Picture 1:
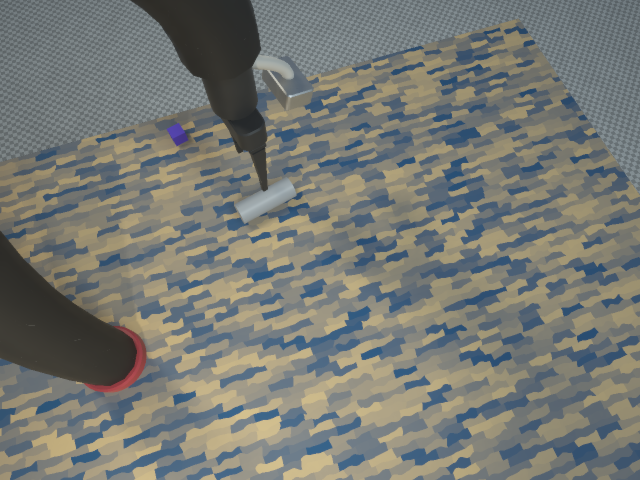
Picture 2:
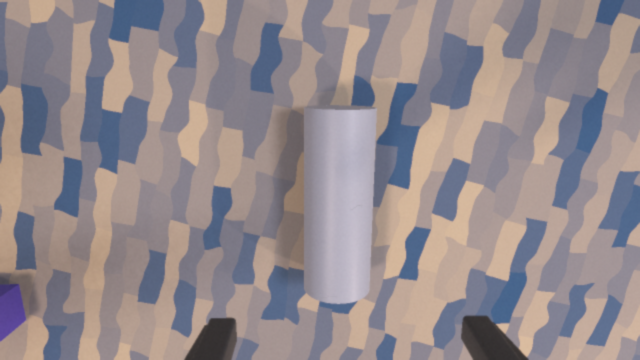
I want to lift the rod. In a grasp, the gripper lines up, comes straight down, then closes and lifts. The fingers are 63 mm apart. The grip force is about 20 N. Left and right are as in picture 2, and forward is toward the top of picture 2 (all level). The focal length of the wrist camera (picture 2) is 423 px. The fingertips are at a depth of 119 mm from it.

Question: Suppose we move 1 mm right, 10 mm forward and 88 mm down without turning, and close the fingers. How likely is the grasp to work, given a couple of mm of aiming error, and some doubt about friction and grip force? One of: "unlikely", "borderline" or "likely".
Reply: unlikely

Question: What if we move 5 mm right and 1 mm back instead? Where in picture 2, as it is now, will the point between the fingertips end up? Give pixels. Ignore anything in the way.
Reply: [367, 330]

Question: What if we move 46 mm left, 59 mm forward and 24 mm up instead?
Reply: [124, 128]

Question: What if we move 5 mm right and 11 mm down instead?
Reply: [361, 308]
